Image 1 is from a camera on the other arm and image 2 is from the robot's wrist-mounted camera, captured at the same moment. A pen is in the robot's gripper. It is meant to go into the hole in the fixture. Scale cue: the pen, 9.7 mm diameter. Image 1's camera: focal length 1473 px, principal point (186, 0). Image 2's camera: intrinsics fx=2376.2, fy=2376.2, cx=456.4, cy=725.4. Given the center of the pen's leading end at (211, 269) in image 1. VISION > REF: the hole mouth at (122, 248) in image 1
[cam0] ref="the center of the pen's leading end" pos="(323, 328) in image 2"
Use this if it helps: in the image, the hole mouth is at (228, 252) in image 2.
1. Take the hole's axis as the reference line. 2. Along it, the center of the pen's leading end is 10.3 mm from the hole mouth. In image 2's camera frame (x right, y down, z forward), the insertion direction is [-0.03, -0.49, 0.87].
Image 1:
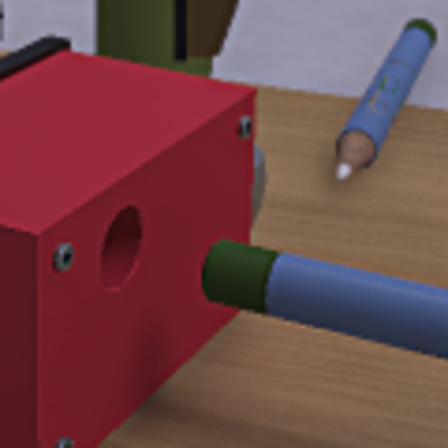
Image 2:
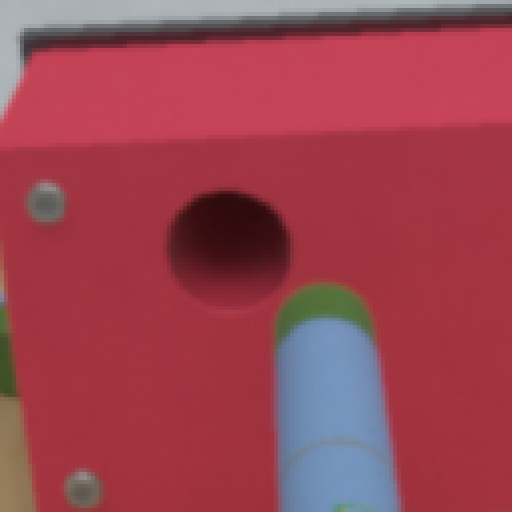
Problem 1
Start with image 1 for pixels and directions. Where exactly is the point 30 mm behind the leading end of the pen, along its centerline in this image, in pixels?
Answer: (399, 313)
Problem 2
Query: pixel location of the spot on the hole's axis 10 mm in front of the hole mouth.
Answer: (181, 264)
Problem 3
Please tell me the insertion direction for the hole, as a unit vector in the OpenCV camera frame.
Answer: [-0.88, -0.15, 0.45]
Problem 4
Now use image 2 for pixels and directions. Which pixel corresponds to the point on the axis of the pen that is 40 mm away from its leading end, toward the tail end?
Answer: (337, 491)
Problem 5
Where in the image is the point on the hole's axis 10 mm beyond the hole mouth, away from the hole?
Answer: (223, 285)
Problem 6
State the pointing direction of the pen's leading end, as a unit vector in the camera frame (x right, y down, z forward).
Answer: [-0.08, -0.48, 0.87]
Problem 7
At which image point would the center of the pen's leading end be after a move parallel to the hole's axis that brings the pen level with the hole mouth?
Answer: (325, 293)
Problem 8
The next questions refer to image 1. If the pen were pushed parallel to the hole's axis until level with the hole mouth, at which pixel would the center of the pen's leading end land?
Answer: (152, 253)
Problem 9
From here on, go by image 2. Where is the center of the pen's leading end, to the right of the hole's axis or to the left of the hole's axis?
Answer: Right
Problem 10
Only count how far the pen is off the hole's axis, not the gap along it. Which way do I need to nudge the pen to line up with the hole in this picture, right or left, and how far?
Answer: Left, 10 mm
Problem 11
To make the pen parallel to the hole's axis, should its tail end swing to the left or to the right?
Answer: Left
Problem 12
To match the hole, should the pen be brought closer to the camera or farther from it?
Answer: Closer
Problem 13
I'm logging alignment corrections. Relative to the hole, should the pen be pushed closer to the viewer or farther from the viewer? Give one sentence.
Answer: It should be pushed closer to the viewer.
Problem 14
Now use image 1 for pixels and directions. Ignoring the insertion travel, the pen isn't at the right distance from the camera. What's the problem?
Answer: It's too far from the camera.
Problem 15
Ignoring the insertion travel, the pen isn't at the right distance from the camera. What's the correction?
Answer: Bring it closer to the camera.
